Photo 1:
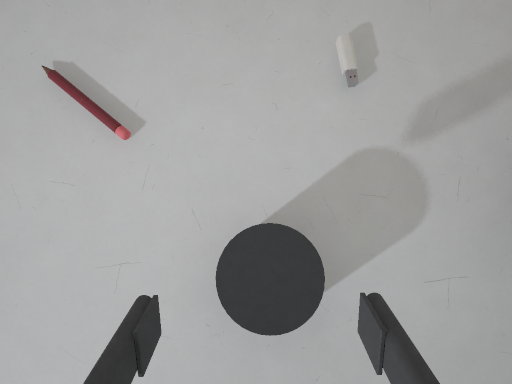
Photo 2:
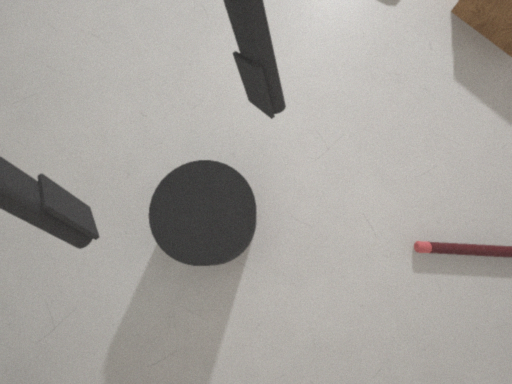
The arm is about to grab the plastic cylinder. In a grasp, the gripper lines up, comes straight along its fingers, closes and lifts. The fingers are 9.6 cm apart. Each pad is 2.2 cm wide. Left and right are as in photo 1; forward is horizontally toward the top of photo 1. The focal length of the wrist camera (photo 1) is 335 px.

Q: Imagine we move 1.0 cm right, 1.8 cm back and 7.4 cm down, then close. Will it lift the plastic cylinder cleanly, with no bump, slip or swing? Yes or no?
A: No

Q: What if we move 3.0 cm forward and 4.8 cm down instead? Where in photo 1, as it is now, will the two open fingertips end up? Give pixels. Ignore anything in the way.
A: (184, 252) and (333, 250)

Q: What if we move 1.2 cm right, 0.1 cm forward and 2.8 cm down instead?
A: (195, 304) and (365, 302)
